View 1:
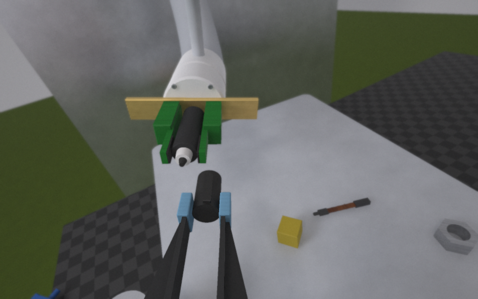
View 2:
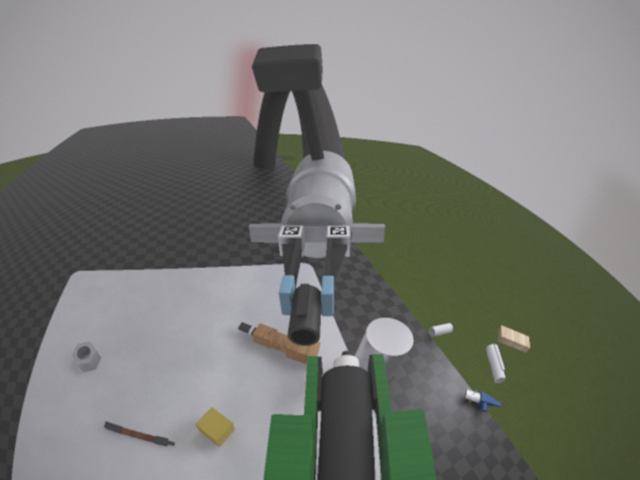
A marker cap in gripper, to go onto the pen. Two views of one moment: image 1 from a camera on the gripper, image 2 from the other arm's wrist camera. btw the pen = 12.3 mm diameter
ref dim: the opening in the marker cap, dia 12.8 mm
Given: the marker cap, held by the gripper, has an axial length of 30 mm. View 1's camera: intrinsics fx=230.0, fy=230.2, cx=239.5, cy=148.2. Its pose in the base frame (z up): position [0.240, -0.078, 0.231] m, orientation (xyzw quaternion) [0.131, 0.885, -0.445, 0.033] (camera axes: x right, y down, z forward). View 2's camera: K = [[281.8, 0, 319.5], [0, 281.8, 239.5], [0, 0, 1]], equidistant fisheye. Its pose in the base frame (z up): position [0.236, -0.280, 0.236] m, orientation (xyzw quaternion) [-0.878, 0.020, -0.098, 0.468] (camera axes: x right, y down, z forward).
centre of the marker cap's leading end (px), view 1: (209, 178)
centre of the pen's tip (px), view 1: (181, 165)
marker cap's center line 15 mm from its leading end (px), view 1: (208, 195)
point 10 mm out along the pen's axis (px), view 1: (179, 174)
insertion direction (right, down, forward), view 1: [-0.03, -0.61, 0.79]
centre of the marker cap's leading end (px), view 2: (303, 337)
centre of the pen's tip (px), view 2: (346, 352)
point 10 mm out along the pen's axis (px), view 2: (345, 336)
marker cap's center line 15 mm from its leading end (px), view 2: (305, 314)
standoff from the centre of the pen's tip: 11 mm
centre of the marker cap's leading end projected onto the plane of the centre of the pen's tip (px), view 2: (301, 355)
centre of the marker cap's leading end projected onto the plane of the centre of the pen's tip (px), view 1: (210, 167)

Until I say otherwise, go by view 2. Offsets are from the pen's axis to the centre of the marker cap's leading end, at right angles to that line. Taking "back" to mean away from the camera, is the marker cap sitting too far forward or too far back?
too far back

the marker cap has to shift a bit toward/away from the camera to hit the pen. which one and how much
toward, 4 mm

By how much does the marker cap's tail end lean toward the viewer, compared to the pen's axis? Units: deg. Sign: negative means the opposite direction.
2
